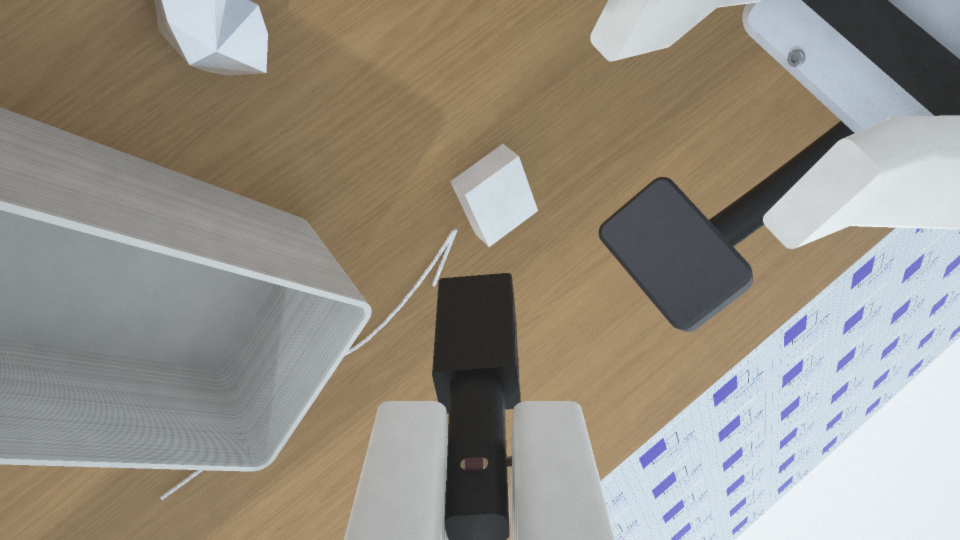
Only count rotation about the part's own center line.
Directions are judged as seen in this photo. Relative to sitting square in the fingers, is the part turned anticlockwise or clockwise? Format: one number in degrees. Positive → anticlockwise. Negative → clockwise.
6
